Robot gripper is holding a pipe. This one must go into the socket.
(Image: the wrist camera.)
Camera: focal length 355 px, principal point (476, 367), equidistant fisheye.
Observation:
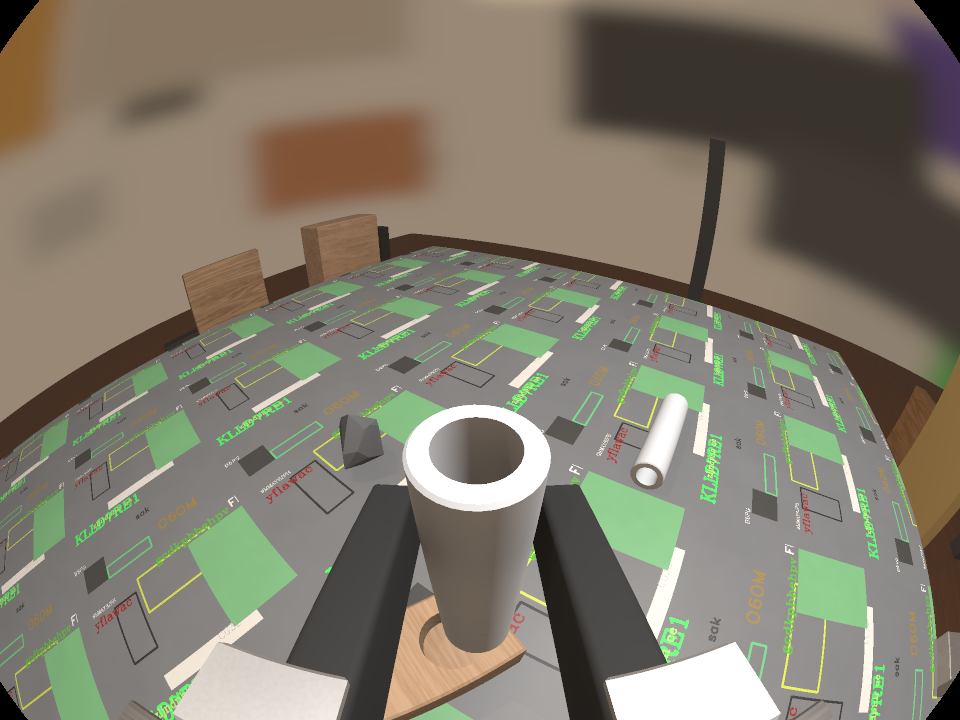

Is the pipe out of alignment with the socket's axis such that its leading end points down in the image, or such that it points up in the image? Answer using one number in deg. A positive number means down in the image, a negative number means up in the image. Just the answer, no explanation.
0.0
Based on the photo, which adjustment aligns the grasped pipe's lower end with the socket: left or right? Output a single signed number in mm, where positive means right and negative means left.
-13
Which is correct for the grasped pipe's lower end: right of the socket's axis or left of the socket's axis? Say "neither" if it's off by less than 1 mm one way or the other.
right
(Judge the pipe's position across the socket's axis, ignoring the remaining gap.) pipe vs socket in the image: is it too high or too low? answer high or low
high
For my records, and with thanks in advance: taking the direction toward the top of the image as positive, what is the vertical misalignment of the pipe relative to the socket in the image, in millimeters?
+3 mm
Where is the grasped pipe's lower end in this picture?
(476, 623)
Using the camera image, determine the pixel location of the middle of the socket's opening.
(452, 639)
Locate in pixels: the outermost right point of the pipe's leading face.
(509, 622)
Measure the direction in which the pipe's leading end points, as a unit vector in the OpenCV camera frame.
[0.00, 0.85, 0.53]
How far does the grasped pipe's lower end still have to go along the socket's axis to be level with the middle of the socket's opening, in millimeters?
Can't tell exactly when looking along the axis: about 10 to 32 mm. A side view would settle it.
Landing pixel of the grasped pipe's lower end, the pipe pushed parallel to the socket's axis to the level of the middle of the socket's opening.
(476, 635)
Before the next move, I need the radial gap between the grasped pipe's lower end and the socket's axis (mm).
13
